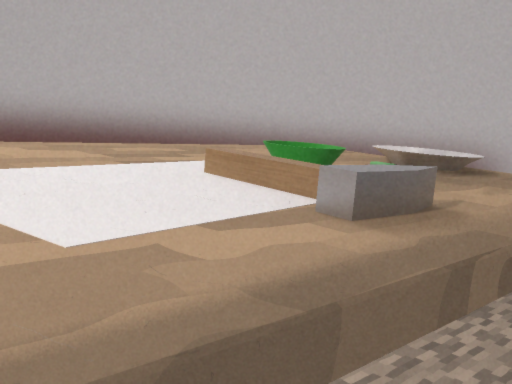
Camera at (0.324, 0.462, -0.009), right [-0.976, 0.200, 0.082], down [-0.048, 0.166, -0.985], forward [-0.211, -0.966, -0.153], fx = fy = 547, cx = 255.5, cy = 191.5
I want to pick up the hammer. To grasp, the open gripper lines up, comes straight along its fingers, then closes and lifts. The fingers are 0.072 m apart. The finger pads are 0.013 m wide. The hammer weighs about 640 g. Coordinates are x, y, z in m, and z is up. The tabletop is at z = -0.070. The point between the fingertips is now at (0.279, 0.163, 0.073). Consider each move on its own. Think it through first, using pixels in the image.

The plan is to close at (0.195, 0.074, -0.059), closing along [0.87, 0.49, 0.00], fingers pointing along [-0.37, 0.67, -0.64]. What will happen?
Open fingertips: (279, 182) and (345, 179)
Their height above the table: 0.011 m
Way in: clear.
The fingers overlap it by 0.025 m from their tips.
Width at the pads: 0.025 m
Once gripped, the pads press on it head-on.
Weight: about 640 g
Center of mass: (369, 187)
That's more twist than the pads can resist.
Answer: It swings in the fingers, since they grip too far from its center of mass.

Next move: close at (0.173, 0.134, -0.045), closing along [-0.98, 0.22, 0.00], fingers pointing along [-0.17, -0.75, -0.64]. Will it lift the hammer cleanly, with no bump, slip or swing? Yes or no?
Open fingertips: (321, 169) and (432, 179)
Their height above the table: 0.025 m
Way in: a finger hits the hammer at (322, 166).
Answer: No

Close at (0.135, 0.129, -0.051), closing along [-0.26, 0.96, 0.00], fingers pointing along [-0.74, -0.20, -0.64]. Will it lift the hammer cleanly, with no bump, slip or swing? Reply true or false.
Open fingertips: (389, 176) and (466, 194)
Their height above the table: 0.019 m
Way in: clear.
The fingers overlap it by 0.023 m from their tips.
Width at the pads: 0.029 m
Once gripped, the pads press on it about 10° from head-on.
Weight: about 640 g
Center of mass: (369, 187)
The pads can hold that.
Answer: true
